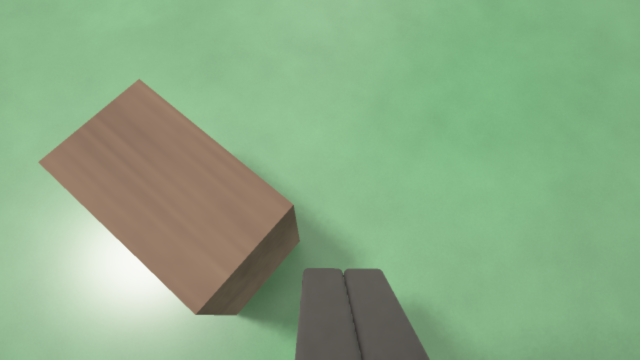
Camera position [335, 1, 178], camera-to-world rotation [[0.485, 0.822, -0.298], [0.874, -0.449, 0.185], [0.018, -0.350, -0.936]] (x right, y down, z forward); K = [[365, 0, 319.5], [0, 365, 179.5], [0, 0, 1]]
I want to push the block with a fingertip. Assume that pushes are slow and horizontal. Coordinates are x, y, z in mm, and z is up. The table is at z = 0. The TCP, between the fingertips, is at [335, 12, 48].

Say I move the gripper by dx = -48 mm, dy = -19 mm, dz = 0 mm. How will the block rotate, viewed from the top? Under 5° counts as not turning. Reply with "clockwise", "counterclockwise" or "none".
counterclockwise

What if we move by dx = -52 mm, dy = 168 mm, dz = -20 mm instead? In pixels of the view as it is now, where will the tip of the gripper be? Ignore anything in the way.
[569, 44]

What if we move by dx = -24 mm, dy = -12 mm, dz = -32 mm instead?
[285, 265]

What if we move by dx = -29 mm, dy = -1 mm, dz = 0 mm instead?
[300, 227]
